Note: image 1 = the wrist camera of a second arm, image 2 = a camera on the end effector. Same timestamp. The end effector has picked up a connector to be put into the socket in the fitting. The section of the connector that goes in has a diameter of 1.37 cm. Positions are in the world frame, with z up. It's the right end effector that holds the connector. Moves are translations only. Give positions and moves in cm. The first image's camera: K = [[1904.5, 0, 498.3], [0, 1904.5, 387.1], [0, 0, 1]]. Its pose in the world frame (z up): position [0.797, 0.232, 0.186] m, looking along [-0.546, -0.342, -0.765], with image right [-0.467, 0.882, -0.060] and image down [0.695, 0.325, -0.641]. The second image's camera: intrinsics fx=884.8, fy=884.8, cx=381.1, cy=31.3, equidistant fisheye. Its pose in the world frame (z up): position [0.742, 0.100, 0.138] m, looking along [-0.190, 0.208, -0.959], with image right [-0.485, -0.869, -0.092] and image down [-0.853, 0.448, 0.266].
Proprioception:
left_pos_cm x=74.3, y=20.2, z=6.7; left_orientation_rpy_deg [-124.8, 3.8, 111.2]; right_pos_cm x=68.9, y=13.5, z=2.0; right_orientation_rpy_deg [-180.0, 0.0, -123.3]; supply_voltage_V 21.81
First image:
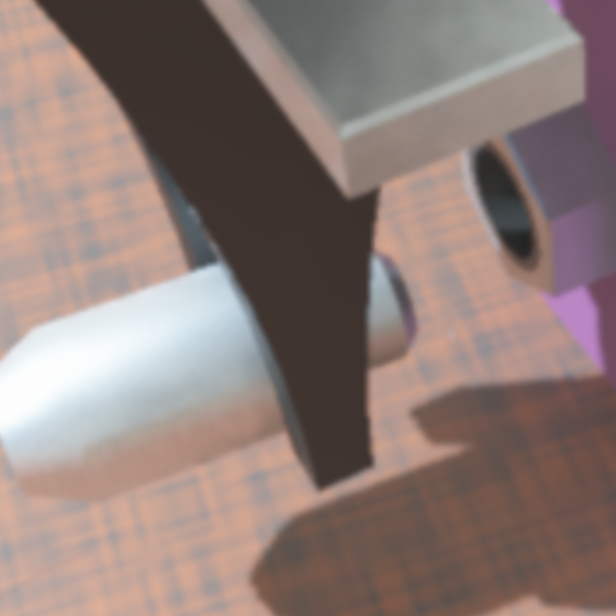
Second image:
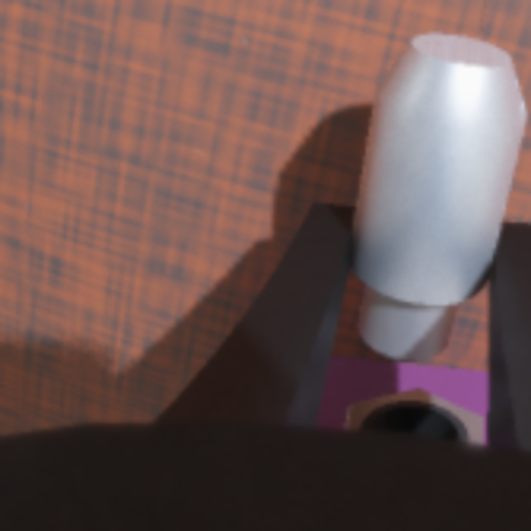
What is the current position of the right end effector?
x=68.9, y=13.5, z=2.0
